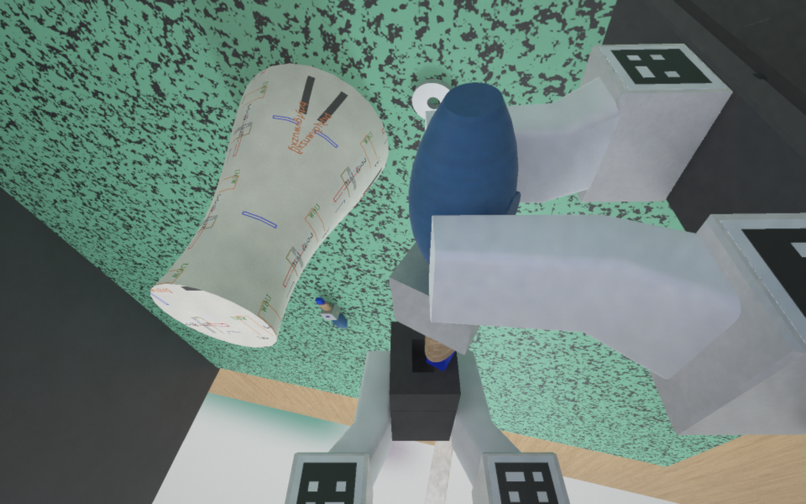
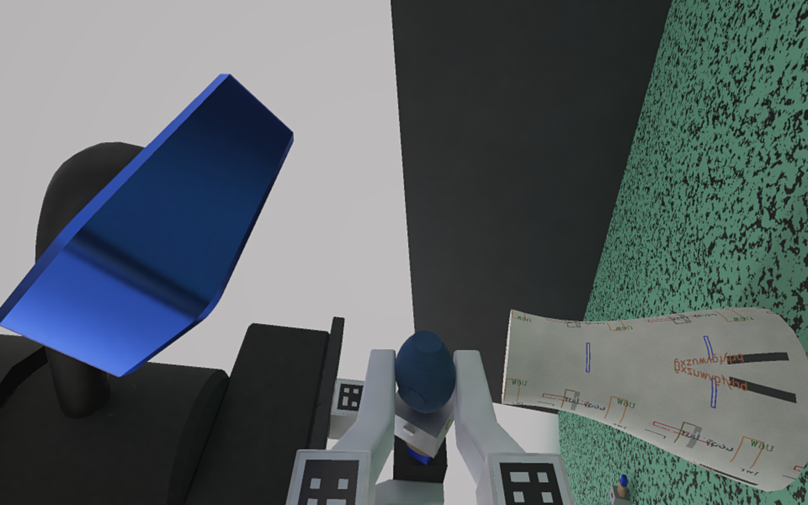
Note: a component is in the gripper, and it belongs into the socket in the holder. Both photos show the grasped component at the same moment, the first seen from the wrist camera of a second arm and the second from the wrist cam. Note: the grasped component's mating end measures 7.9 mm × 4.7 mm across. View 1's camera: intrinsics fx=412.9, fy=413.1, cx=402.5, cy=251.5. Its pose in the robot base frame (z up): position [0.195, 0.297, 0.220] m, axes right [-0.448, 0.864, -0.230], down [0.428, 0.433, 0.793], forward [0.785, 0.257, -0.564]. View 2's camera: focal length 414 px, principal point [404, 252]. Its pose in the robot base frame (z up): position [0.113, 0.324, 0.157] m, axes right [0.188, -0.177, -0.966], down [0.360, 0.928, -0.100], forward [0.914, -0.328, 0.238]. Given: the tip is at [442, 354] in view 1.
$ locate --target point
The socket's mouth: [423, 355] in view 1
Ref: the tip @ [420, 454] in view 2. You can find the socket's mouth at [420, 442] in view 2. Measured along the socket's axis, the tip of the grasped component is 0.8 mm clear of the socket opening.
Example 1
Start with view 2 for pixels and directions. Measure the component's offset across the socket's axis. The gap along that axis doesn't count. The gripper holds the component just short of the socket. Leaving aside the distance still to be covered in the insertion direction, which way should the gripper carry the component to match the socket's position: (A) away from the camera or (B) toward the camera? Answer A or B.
A
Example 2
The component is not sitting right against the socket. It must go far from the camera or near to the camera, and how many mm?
Far from the camera, by 4.6 mm.
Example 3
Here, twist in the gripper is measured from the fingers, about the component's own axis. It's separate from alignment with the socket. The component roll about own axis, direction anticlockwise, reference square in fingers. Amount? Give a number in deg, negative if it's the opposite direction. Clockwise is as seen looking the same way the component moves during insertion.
-30
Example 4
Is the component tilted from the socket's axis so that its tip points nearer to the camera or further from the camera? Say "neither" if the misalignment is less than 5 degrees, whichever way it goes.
neither
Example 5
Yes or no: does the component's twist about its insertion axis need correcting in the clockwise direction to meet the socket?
No
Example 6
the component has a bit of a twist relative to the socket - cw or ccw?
cw
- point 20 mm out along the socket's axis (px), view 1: [427, 309]
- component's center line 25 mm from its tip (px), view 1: [449, 297]
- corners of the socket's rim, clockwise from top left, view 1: [411, 339], [434, 339], [436, 372], [412, 372]
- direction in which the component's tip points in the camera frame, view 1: [0.02, 0.65, 0.76]
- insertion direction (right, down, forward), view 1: [0.00, 0.67, 0.74]
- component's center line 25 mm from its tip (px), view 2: [422, 420]
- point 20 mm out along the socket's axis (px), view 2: [423, 417]
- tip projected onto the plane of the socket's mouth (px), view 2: [420, 454]
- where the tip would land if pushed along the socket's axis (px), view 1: [442, 356]
